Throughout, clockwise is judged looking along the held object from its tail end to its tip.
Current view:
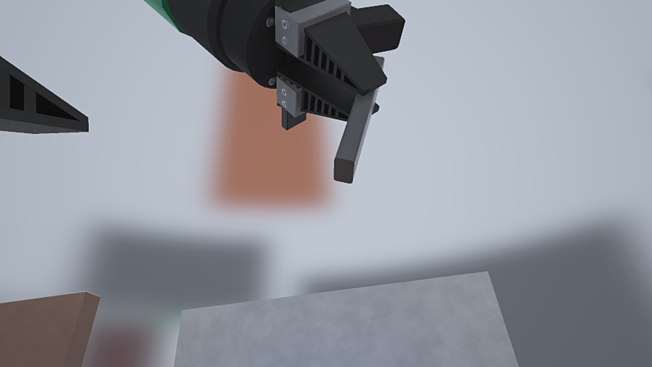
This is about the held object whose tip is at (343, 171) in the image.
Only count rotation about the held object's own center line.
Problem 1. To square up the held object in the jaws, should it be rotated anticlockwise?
Yes
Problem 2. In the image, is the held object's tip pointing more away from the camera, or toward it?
Toward
